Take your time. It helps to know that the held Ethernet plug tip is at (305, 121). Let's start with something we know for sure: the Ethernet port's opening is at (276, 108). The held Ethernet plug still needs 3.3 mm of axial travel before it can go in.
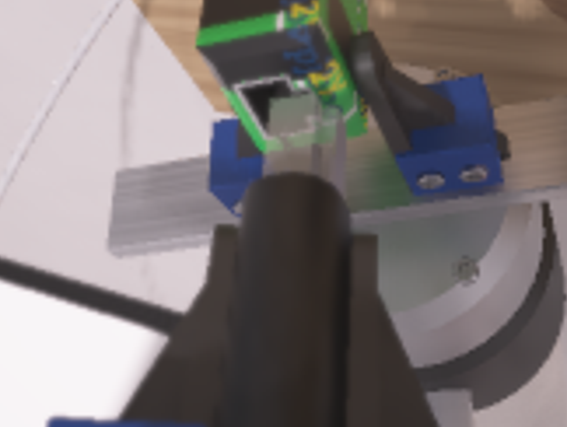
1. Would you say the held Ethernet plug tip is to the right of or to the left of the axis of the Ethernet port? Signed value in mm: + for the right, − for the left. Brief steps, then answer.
Tip at (305, 121), Ethernet port at (276, 108)
Gap along the axis ≈ 3.3 mm
Pushed straight in, it lands at (306, 104)
Its miss has a component of 30.4 px to the right
Scale that way ≈ 6.75 px/mm
Offset = 30.4 / 6.75 = 4.5 mm
=> 4.5
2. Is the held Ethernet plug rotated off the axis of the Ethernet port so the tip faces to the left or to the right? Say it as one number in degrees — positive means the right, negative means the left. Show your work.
Tip at (305, 121)
30 mm back along its center line: (290, 309)
If it were straight, that would be at (295, 314)
The difference has a component of 6.1 px to the left
At about 8.21 px/mm, that's 6.1 / 8.21 = 0.7 mm
Its tail end leans asin(0.7 / 30) = 1° that way, so its tip points to the right
=> 1
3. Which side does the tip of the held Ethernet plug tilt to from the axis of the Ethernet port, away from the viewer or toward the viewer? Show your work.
If it were straight, the held Ethernet plug would be seen about 52° from end-on
It's seen about 50° from end-on
Its tail end leans 52 - 50 = 2° toward the viewer, so its tip points away from the viewer
=> away
